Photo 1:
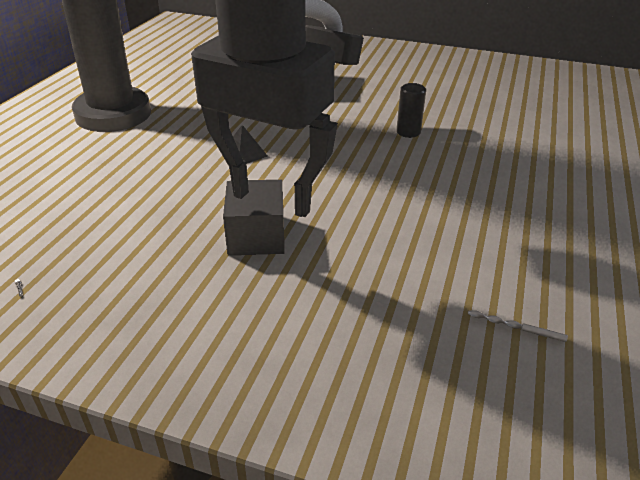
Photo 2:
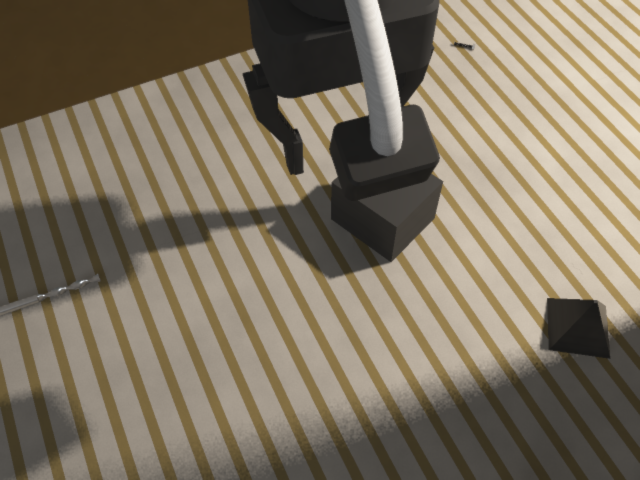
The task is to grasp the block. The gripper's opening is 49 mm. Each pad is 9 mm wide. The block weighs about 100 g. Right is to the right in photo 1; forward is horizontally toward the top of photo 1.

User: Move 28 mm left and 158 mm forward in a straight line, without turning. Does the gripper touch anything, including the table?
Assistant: No
